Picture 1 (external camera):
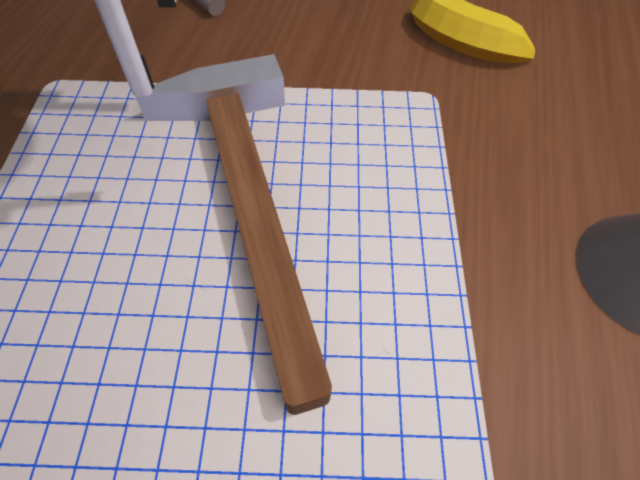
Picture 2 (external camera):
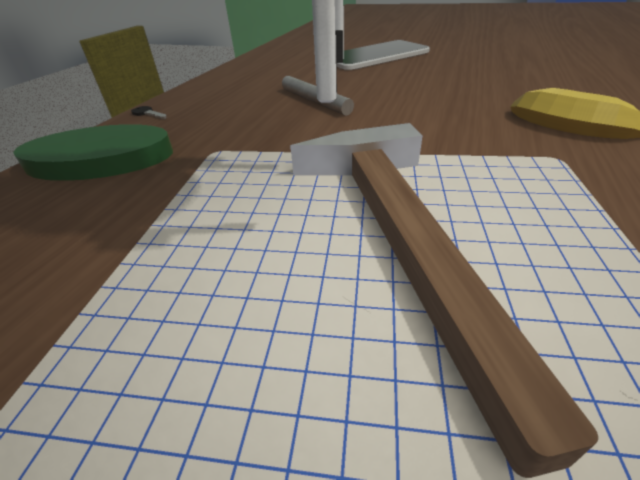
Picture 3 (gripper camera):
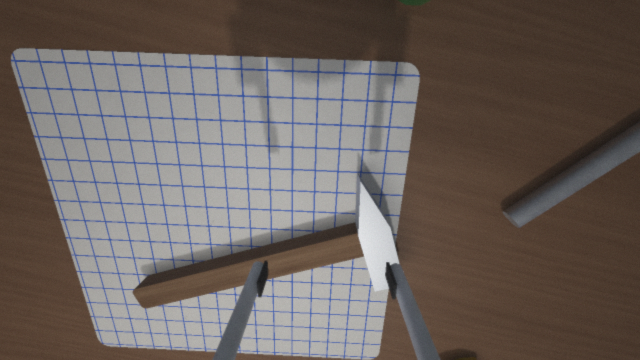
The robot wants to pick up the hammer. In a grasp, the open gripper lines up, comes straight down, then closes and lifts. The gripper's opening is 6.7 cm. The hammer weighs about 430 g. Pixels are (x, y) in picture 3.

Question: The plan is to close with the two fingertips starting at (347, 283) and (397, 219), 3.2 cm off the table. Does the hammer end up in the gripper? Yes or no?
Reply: No
